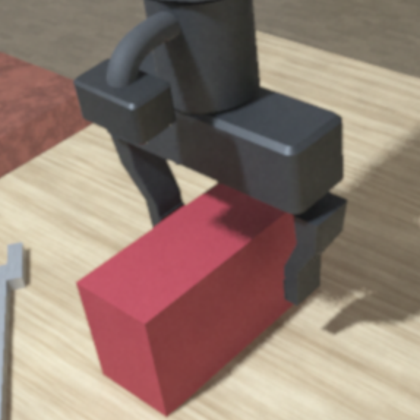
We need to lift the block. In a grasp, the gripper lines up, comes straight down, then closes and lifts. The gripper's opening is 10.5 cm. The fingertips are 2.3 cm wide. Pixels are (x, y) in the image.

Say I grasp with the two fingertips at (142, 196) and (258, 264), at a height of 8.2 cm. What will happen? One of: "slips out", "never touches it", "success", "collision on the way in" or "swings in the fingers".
never touches it
